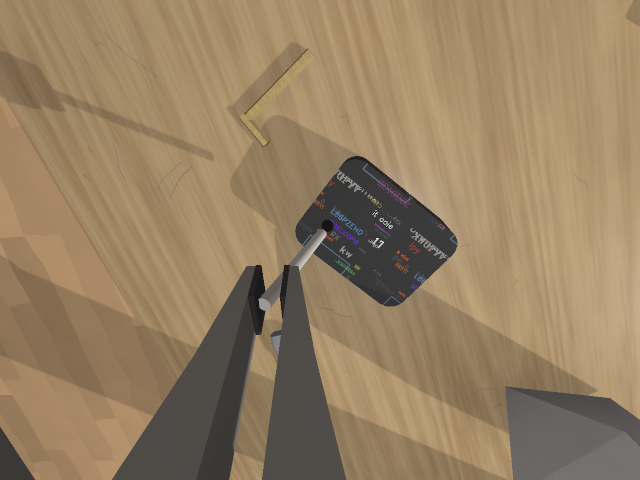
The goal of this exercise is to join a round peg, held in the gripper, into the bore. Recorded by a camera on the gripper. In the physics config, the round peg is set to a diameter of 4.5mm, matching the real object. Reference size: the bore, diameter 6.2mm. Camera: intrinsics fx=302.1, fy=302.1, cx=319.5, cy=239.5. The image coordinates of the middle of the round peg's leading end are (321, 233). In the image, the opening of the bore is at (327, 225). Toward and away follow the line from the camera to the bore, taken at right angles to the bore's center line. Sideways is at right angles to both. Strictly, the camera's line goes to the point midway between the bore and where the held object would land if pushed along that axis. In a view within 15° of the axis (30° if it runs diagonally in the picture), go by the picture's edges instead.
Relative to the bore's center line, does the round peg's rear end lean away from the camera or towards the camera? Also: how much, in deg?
10° away

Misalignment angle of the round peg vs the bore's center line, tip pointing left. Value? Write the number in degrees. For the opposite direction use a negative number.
-8

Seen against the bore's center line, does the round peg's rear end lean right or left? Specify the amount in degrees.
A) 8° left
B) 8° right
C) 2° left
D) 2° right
A

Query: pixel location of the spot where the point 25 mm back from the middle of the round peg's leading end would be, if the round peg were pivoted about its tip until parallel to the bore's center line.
(312, 254)

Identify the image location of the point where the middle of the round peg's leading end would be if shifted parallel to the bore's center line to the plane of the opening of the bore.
(325, 225)

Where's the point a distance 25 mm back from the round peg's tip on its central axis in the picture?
(300, 259)

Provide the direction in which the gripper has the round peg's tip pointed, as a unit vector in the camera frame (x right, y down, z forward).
[0.33, -0.42, 0.85]
